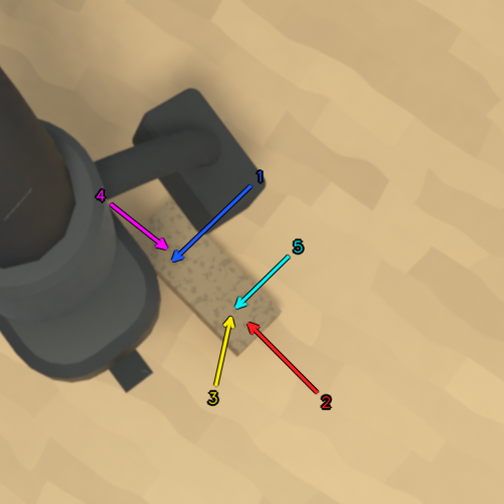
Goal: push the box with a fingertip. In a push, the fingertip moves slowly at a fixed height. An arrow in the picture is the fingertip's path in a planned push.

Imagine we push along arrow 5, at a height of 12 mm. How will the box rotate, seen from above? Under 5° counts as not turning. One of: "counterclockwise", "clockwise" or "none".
clockwise
